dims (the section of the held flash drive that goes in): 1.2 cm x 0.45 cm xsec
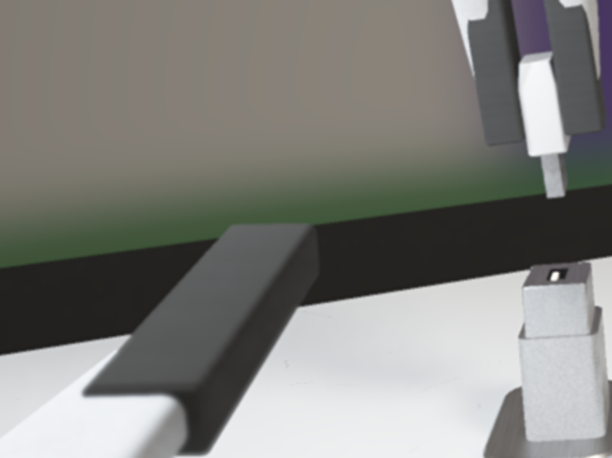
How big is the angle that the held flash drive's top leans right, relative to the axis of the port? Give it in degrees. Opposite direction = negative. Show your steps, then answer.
Leading end at [557, 190]
30 mm back along its center line: [540, 79]
If it were straight, that would be at [548, 76]
The difference has a component of 8.3 px left
At about 3.88 px/mm, that's 8.3 / 3.88 = 2.1 mm
Its top leans asin(2.1 / 30) = 4° that way, so its leading end points right
Answer: -4
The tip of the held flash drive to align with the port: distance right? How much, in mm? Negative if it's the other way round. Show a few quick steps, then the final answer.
Leading end at [557, 190], port at [557, 274]
Gap along the axis ≈ 22.6 mm
Pushed straight in, it lands at [564, 274]
Its miss has a component of 7.1 px right
Scale that way ≈ 3.79 px/mm
Offset = 7.1 / 3.79 = 1.9 mm
Answer: -1.9
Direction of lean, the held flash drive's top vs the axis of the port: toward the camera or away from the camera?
Toward
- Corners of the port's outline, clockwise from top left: [550, 269], [568, 267], [565, 279], [545, 280]
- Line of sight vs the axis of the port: 77°
